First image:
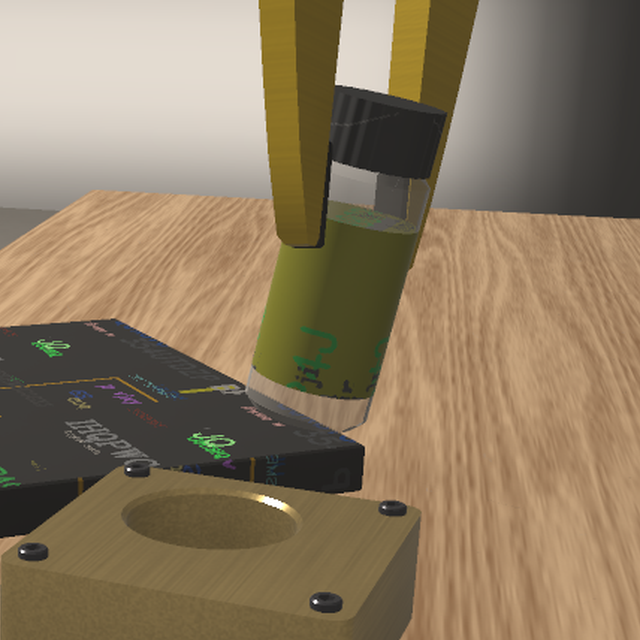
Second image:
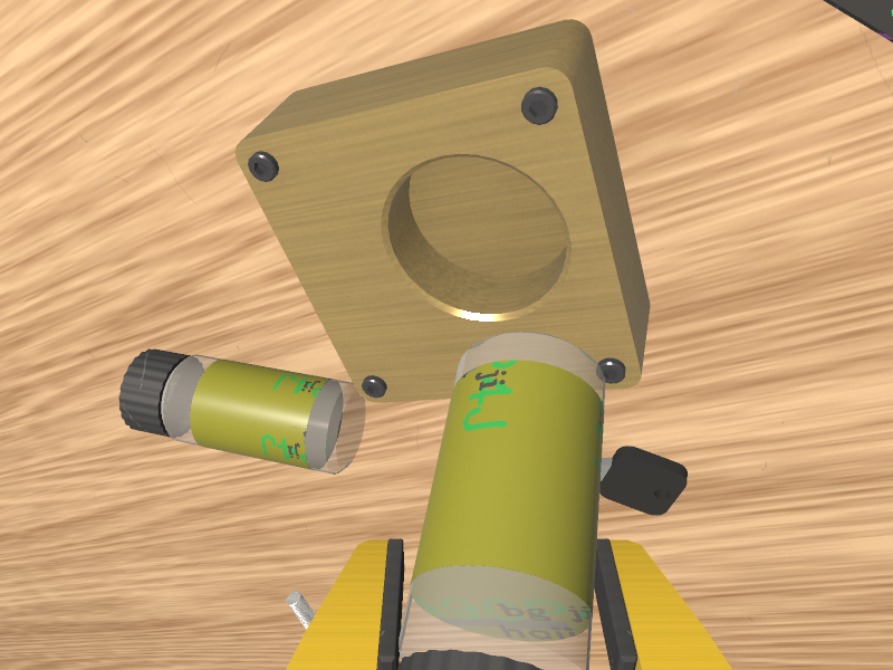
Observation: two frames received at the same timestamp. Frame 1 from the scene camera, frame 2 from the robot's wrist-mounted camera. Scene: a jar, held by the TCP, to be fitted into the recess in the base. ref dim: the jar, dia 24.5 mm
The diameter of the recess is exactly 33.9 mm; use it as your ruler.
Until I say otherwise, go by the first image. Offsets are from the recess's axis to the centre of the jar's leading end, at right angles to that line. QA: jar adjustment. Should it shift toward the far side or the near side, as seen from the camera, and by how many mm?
Near side, 7.0 mm

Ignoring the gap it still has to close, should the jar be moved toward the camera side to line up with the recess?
Yes

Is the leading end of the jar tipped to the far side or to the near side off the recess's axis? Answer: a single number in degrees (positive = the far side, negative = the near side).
1

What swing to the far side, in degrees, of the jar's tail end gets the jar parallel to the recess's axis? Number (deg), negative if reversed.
1

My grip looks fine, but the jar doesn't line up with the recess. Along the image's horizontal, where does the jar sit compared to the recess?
To the right of it.

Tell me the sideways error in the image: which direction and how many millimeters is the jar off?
Right, 16.9 mm

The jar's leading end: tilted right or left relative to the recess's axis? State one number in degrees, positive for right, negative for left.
-10
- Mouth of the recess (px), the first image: (211, 517)
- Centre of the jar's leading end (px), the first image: (303, 413)
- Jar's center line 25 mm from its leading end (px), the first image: (335, 292)
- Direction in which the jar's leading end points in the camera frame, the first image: [-0.20, 0.92, 0.32]
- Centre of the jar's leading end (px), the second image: (531, 371)
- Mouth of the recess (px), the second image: (473, 244)
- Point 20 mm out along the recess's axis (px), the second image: (443, 309)
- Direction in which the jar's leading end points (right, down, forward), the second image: [0.18, -0.75, 0.64]
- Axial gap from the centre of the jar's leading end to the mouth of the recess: 20.3 mm
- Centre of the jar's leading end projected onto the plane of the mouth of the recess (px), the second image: (552, 300)
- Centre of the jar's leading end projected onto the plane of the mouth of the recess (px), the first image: (297, 510)

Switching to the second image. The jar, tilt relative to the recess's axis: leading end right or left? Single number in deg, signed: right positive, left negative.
-7

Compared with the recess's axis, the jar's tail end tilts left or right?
Right
